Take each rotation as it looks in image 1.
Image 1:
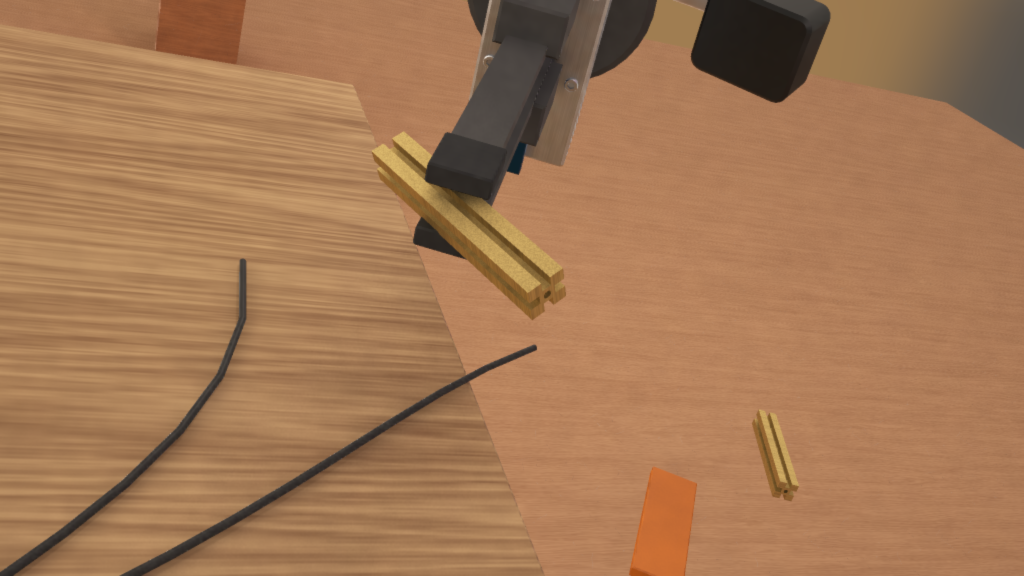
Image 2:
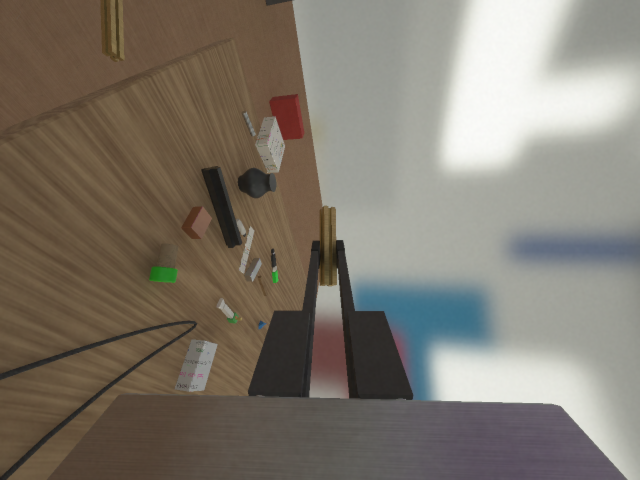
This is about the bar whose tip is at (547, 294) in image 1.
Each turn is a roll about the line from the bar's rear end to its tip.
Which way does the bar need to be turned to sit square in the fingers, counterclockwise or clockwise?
clockwise
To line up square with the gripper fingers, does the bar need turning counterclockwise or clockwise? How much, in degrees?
24° clockwise
